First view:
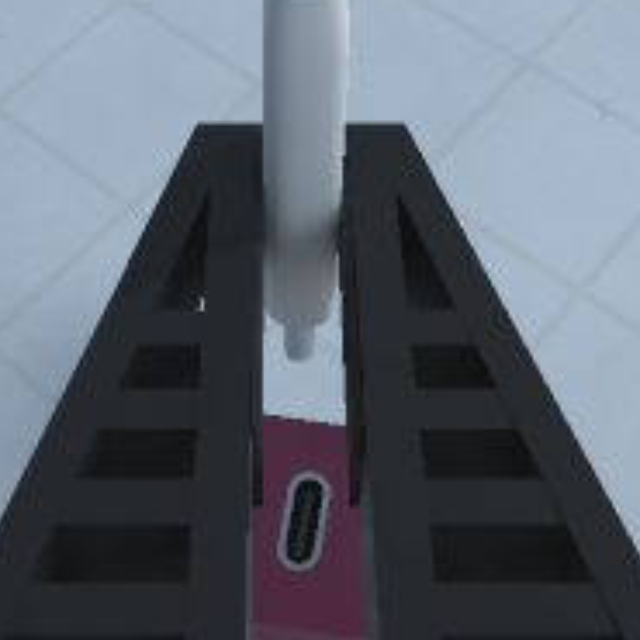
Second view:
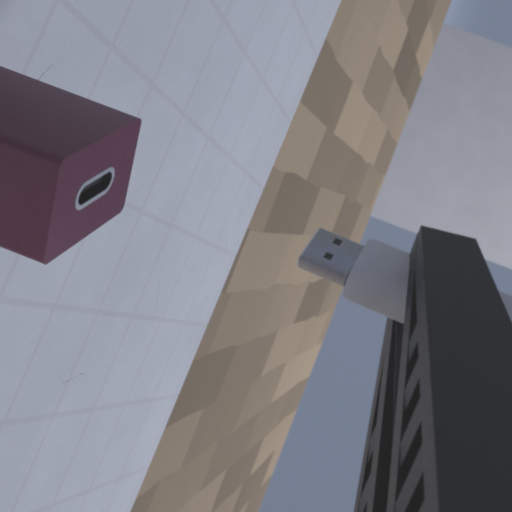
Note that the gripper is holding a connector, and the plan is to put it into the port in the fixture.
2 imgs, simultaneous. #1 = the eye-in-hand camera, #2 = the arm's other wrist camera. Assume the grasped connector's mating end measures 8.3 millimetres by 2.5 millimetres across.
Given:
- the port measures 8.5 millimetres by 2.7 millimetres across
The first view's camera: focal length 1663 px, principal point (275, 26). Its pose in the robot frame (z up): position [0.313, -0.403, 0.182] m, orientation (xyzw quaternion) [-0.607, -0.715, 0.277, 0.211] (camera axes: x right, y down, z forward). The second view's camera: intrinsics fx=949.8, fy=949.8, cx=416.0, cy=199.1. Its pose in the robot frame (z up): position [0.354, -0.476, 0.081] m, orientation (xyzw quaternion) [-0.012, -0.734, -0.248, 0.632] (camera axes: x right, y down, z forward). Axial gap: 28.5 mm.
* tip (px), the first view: (298, 319)
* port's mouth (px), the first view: (304, 520)
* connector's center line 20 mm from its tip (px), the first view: (301, 182)
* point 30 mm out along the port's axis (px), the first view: (295, 363)
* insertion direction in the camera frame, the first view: [0.04, 0.65, 0.76]
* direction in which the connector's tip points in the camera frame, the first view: [0.00, 0.65, 0.76]
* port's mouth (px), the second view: (95, 187)
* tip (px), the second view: (308, 246)
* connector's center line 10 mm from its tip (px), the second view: (376, 275)
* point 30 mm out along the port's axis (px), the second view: (305, 268)
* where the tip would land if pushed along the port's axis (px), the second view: (114, 172)
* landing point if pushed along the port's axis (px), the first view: (306, 472)
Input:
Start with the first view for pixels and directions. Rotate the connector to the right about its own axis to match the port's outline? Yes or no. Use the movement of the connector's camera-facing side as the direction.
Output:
no
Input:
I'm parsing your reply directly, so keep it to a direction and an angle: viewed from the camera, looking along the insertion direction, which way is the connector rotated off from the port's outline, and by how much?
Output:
counterclockwise 10.1°
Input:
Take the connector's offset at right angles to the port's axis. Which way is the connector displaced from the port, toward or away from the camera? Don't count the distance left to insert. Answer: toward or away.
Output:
away
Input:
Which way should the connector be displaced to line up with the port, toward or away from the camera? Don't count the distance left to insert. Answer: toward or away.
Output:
toward
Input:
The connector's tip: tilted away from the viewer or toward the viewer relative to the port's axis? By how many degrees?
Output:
away, 0.4°
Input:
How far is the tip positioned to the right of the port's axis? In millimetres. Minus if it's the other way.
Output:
0.4
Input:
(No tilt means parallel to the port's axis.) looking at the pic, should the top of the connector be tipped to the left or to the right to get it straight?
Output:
left
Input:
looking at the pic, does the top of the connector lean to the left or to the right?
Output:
right
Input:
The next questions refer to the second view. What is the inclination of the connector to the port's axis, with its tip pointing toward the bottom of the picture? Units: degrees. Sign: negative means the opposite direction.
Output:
-1.8
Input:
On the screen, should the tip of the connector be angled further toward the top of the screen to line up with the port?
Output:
No
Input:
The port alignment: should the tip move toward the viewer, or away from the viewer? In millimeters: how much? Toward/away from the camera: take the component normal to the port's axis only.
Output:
toward, 4.0 mm
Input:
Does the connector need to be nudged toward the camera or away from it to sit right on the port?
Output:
Toward it
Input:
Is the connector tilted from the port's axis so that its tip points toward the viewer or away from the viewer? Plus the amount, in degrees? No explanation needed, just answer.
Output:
toward, 1.0°
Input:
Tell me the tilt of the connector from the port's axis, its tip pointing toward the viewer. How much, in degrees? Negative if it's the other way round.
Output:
1.0
